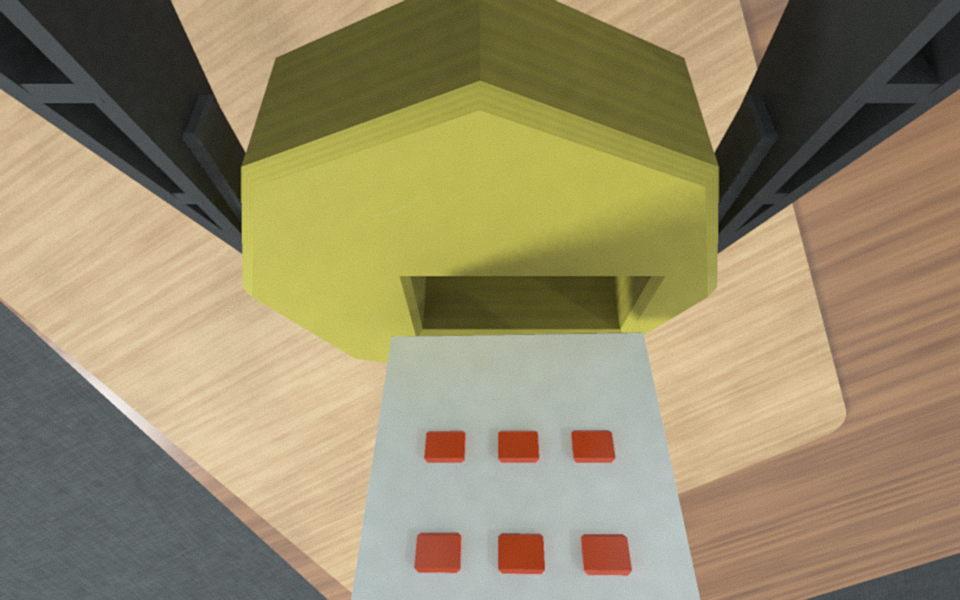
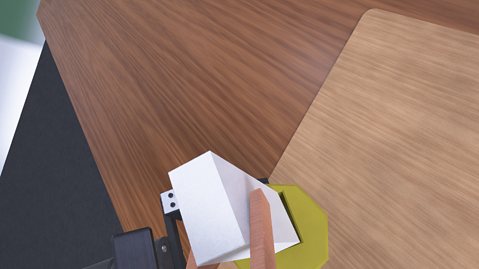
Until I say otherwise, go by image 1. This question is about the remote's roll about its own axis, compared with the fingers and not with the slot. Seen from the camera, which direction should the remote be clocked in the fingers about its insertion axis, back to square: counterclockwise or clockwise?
clockwise

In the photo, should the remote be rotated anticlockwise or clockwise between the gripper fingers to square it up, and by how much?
It should be rotated 4° clockwise between the fingers.

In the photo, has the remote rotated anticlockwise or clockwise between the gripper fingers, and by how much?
It has rotated 4° anticlockwise between the fingers.

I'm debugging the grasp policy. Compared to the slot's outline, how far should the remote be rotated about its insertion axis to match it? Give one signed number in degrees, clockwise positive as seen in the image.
4°

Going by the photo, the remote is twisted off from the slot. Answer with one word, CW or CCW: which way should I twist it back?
CW

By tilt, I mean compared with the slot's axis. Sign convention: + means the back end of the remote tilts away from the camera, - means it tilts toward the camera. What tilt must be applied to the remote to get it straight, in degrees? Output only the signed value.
+8

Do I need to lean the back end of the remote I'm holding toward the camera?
No.

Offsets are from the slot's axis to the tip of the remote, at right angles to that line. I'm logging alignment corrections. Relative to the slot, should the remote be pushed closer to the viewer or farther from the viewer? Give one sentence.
It should be pushed farther from the viewer.

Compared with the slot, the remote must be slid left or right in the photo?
Right

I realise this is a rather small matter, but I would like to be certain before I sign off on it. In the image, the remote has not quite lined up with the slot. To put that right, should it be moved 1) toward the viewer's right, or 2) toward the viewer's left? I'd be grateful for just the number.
1
